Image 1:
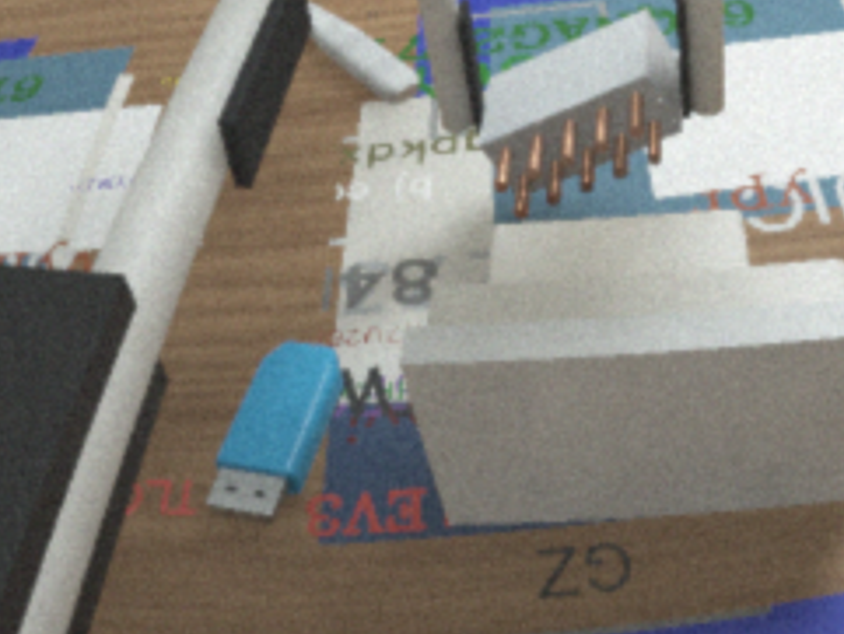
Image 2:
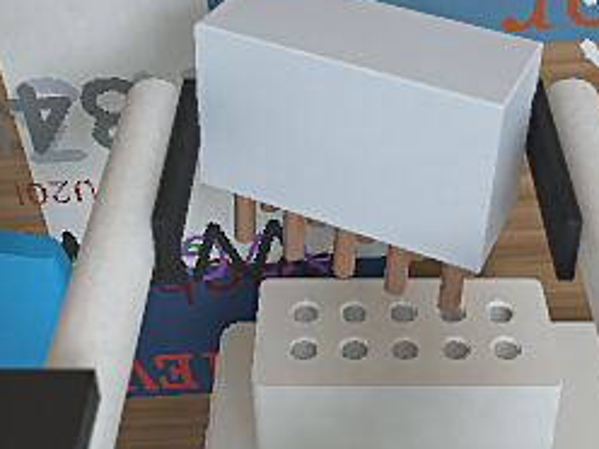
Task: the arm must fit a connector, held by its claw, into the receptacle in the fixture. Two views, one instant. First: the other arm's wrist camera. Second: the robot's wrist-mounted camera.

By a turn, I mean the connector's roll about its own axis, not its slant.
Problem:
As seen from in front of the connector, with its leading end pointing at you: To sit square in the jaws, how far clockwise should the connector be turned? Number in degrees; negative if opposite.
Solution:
+24.4
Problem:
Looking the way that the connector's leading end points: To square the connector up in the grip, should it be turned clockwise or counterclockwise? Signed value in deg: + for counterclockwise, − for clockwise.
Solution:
+24.4
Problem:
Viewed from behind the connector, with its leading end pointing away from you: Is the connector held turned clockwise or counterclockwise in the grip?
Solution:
Clockwise
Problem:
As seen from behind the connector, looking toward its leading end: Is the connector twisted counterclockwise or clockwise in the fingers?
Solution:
Clockwise
